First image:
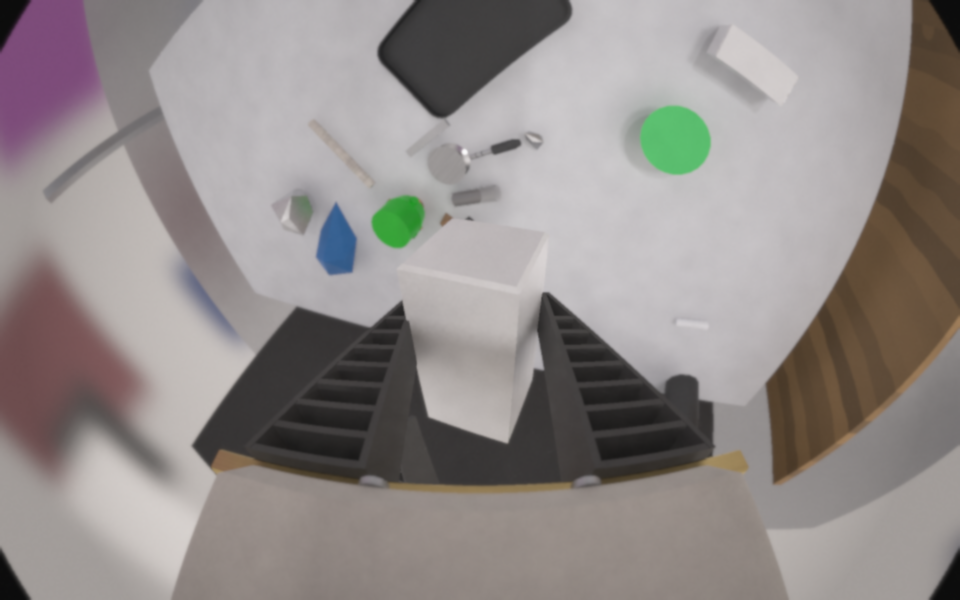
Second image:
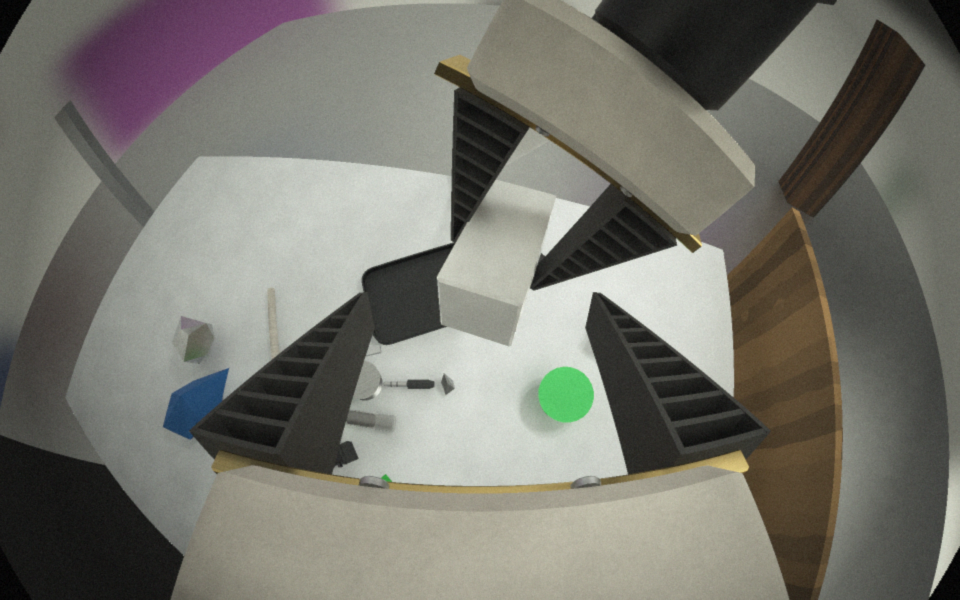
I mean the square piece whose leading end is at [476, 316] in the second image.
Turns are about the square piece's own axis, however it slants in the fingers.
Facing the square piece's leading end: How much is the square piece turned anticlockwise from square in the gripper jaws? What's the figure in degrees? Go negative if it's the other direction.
21.6
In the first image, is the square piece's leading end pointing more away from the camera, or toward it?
Away
